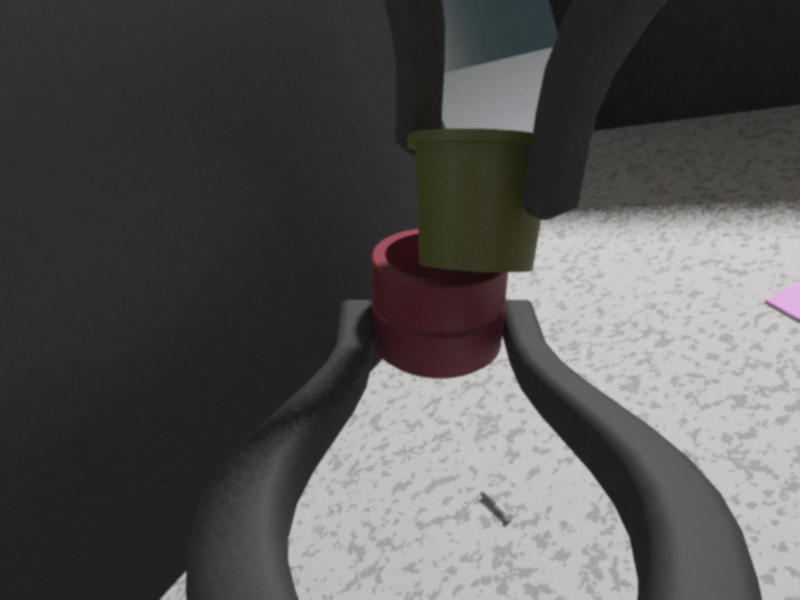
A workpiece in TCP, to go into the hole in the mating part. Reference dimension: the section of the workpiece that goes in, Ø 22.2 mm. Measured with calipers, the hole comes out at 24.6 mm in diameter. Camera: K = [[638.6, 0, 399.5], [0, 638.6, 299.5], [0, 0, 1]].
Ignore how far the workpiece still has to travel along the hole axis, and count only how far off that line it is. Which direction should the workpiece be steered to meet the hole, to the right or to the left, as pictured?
It should be steered to the left.
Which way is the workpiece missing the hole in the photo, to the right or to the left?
It's missing it to the right.
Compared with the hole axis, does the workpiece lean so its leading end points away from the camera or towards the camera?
Towards
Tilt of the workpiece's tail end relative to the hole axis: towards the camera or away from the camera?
Away
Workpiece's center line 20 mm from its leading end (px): (482, 163)
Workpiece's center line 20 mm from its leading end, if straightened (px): (482, 168)
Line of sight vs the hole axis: 65 degrees
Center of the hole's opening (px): (440, 254)
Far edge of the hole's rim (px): (442, 232)
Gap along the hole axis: 4.3 mm
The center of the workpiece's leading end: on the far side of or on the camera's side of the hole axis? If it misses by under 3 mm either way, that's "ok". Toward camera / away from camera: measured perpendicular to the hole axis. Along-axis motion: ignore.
Camera's side
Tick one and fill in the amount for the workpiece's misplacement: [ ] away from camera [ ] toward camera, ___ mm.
Toward camera, 14.1 mm
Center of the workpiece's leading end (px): (475, 266)
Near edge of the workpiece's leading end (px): (477, 271)
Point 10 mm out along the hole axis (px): (442, 211)
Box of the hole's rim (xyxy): [385, 232, 496, 279]
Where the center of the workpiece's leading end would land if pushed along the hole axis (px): (474, 285)
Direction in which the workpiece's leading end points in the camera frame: [-0.05, 0.99, 0.13]
